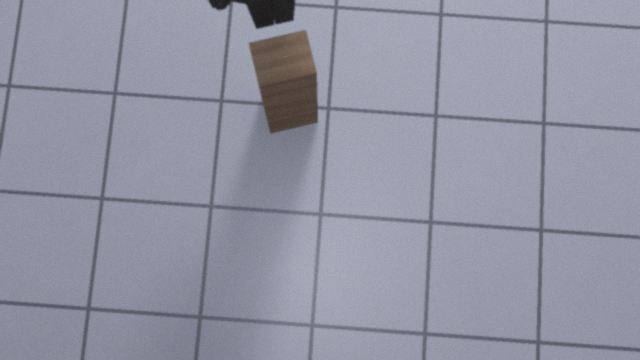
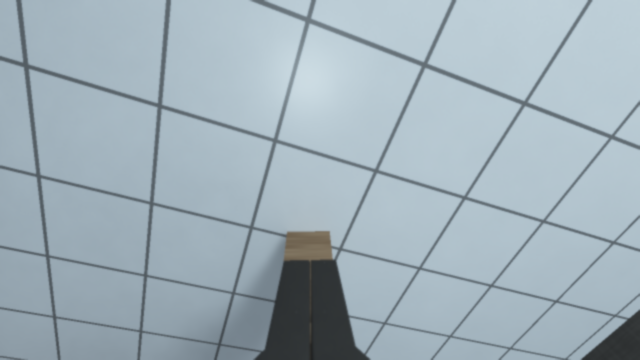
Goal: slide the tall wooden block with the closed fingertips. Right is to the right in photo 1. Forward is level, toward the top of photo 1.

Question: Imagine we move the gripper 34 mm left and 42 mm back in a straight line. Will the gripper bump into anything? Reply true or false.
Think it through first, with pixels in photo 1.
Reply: Path of the gripper's tip: (269, 2) to (190, 93)
Height above the table: 61 mm to 61 mm
After 21 mm, a finger hits the tall wooden block at (262, 55).
Answer: true
